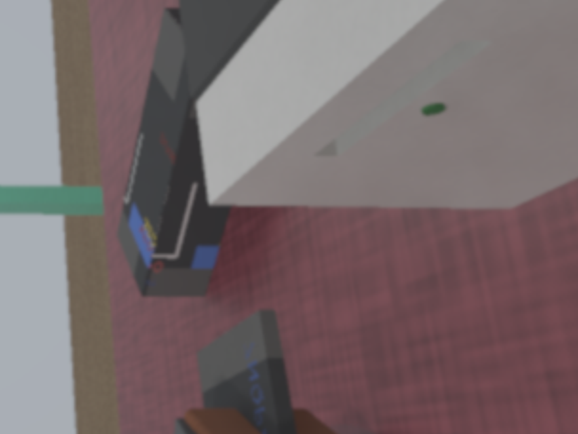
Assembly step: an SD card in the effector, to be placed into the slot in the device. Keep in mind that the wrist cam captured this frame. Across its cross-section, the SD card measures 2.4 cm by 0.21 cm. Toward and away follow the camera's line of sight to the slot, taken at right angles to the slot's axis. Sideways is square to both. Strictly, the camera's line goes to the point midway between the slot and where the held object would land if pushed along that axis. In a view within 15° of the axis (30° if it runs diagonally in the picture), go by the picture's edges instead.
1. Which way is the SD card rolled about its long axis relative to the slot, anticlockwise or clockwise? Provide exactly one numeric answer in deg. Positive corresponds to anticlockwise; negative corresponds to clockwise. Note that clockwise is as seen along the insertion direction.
2
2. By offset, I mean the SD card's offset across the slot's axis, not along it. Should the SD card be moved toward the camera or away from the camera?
toward the camera
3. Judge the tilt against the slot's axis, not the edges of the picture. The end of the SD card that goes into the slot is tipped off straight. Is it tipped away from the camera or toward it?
away
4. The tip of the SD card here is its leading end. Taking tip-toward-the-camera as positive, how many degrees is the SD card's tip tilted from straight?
-3 degrees
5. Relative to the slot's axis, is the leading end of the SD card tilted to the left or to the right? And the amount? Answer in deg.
1 degree left
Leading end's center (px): (232, 332)
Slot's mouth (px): (390, 106)
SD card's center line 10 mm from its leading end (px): (243, 405)
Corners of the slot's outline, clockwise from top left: (312, 155), (460, 40), (493, 41), (337, 156)
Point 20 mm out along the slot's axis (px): (433, 311)
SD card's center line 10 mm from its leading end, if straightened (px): (241, 406)
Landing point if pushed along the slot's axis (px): (220, 237)
